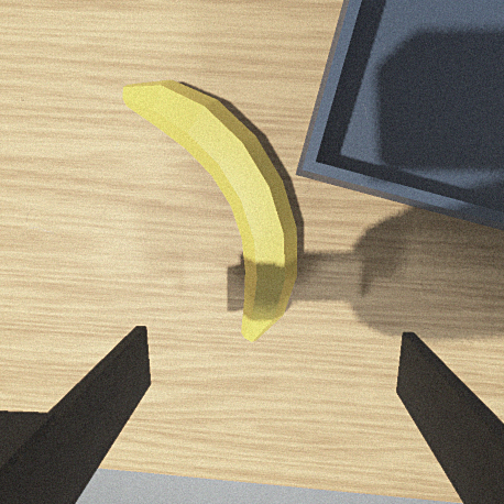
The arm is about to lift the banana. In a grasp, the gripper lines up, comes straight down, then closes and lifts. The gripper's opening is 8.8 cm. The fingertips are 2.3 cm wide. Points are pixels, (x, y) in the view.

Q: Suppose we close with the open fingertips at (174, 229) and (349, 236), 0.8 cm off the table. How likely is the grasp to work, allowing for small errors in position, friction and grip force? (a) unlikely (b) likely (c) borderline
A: b
